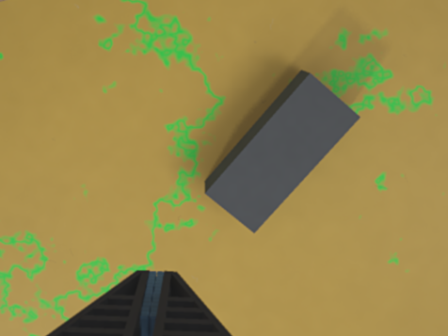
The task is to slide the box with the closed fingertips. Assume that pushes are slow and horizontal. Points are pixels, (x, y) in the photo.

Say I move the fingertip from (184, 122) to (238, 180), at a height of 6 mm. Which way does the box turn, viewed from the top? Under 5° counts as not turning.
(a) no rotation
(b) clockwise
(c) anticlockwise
c
